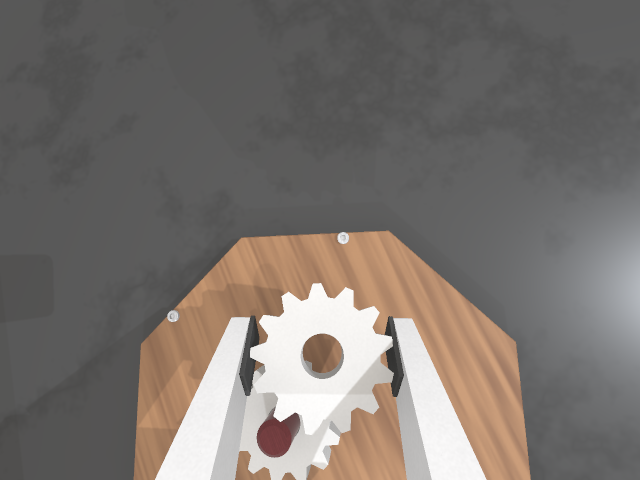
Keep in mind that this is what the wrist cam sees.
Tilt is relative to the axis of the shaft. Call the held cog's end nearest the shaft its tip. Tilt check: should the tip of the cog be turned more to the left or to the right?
right

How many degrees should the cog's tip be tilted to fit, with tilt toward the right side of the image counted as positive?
7.1°

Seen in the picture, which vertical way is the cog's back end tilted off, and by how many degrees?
Up, 4.6°

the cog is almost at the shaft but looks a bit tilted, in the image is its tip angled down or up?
its tip is angled down.

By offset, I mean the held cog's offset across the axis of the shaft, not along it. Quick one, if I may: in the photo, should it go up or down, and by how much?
Down, 28.1 mm

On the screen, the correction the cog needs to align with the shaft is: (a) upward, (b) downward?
(b) downward

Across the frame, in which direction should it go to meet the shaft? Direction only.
left

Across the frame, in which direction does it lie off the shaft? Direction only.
right
